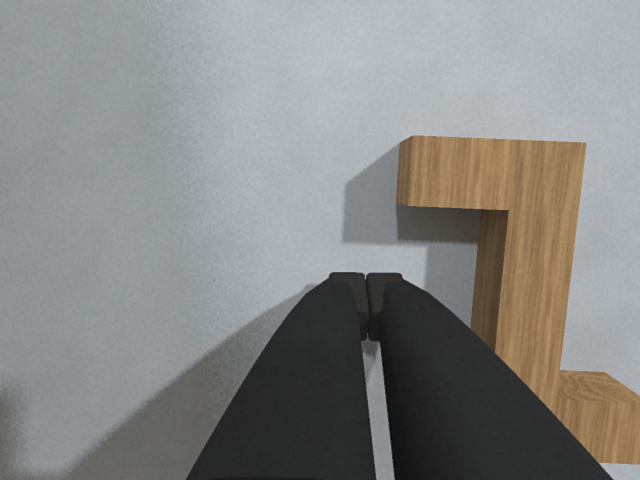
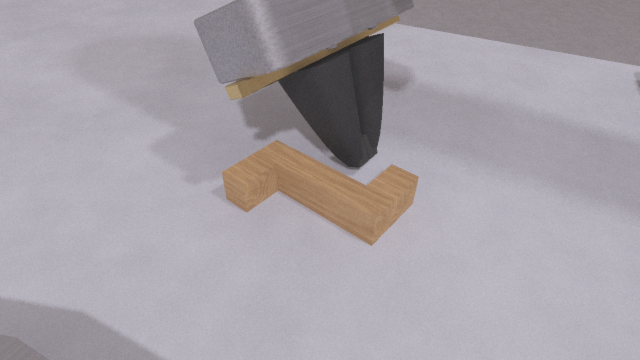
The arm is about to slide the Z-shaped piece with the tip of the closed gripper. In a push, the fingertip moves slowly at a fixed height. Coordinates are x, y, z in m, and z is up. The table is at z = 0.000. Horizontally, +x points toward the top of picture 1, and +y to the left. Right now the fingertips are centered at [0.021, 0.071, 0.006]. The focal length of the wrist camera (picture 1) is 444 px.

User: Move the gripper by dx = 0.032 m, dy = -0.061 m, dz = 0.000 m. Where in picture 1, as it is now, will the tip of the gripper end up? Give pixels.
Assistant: [618, 158]

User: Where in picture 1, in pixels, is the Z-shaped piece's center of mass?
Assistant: [516, 297]

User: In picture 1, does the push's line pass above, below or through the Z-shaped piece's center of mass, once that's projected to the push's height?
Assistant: Above it

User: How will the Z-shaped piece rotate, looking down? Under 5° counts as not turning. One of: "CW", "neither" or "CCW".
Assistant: CW

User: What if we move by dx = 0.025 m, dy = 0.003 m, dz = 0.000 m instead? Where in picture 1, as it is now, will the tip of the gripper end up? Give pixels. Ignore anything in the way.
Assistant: [353, 186]

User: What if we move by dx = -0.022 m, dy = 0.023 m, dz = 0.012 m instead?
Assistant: [270, 389]

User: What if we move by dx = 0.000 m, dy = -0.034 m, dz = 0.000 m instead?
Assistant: [499, 287]
